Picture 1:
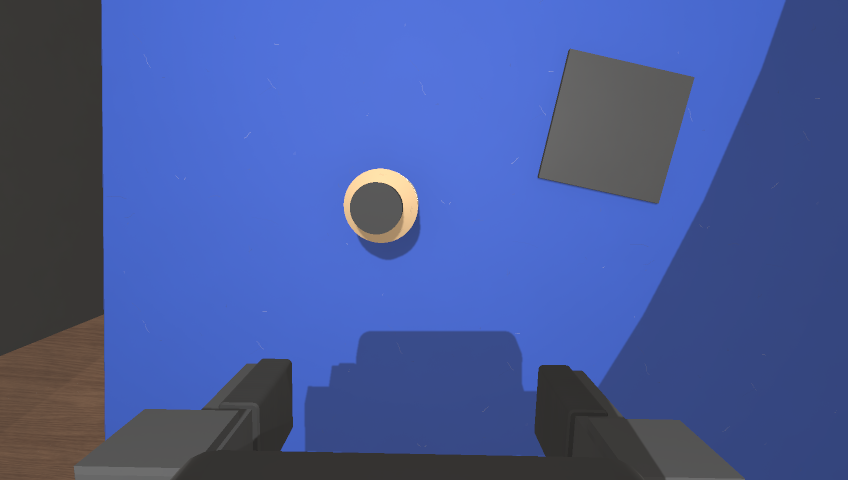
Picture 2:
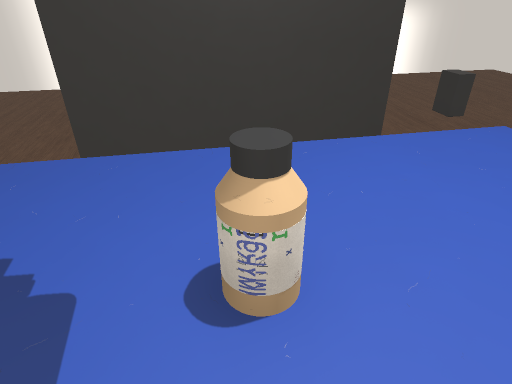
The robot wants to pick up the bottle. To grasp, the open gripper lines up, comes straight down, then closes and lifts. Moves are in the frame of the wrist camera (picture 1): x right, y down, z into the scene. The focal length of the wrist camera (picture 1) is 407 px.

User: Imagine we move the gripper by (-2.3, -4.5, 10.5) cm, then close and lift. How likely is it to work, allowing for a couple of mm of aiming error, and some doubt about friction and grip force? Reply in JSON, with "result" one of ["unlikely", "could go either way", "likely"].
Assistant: {"result": "unlikely"}

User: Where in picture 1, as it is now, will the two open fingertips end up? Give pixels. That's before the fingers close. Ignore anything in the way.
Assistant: (310, 249) and (447, 252)

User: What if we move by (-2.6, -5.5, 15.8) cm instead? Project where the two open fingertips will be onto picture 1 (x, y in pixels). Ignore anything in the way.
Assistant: (328, 234) and (439, 237)

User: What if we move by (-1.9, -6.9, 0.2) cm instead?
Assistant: (239, 184) and (478, 191)
